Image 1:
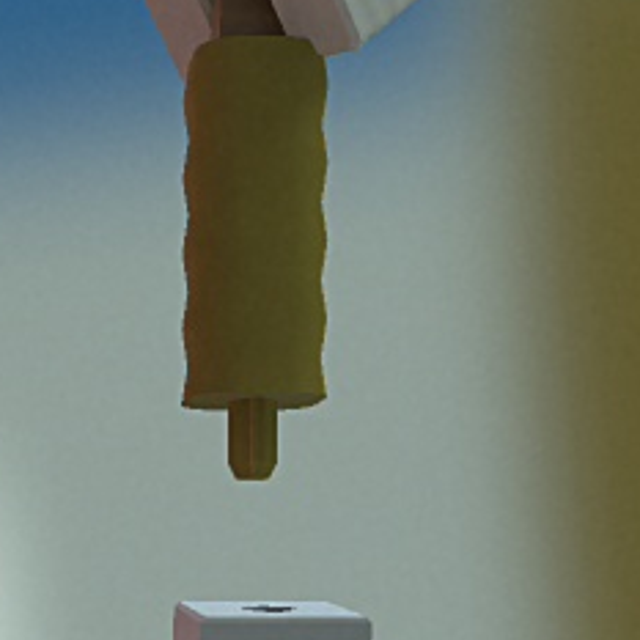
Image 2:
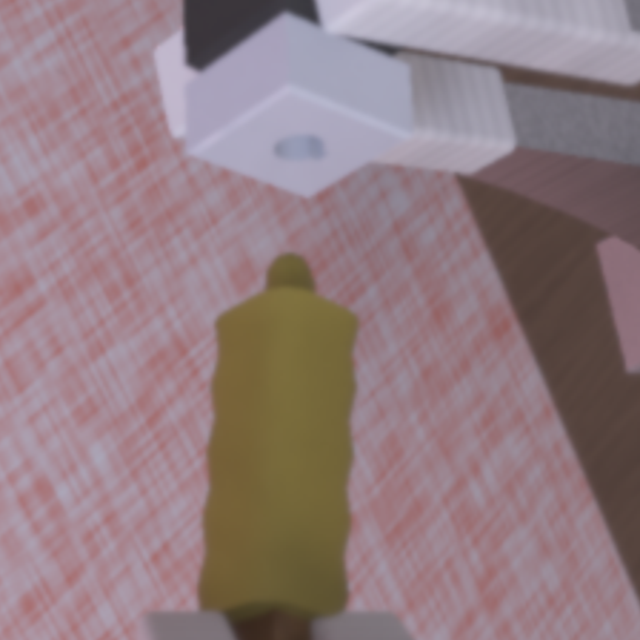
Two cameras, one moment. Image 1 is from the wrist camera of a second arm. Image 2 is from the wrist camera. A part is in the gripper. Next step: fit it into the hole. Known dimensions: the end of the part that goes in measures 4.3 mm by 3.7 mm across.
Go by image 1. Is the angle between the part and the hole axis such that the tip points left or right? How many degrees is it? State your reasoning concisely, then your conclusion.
Tip at (252, 479)
30 mm back along its center line: (254, 80)
If it were straight, that would be at (262, 68)
The difference has a component of 7.7 px left
At about 13.66 px/mm, that's 7.7 / 13.66 = 0.6 mm
Its back end leans asin(0.6 / 30) = 1° that way, so its tip points right
Answer: Right, 1 degree

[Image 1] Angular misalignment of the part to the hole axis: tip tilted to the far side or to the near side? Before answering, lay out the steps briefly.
If it were straight, the part would be seen about 89° from end-on
It's seen about 96° from end-on
Its back end leans 96 - 89 = 7° to the far side, so its tip points to the near side
Answer: Near side

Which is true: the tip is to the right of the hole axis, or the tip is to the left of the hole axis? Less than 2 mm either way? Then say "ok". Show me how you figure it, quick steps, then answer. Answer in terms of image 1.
Tip at (252, 479), hole at (268, 608)
Gap along the axis ≈ 9.8 mm
Pushed straight in, it lands at (249, 608)
Its miss has a component of 19.1 px left
Scale that way ≈ 13.33 px/mm
Offset = 19.1 / 13.33 = 1.4 mm
Answer: ok

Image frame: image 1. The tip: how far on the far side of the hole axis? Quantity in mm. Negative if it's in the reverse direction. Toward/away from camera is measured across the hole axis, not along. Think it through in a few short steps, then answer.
Image 1: tip at (252, 479), hole at (268, 608)
Image 2: tip at (289, 261), hole at (299, 147)
Let g be the gap along the axis, d the offset away from image 1's camera, and s the offset to the right in image 1
s ≈ -1.4 mm
In image 1 it looks 9.8 mm out along the axis: 1.0 g + 0.09 d = 9.8
In image 2 it looks -1.2 mm across the axis (right is positive): -0.58 d + 0.82 s = -1.2
Solving: g = 9.8 mm, d = 0.1 mm
Answer: 0.1

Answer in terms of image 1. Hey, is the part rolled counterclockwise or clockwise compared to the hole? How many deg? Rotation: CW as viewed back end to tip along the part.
0 degrees
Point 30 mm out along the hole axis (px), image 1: (278, 205)
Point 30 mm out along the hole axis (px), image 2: (315, 489)
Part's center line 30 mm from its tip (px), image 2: (271, 604)
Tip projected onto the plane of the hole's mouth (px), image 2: (284, 154)

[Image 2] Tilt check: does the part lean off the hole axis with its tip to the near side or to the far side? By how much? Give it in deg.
Far side, 5 degrees

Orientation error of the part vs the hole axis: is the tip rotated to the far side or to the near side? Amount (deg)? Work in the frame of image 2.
Far side, 5 degrees

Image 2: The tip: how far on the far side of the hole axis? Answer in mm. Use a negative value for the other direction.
0.8
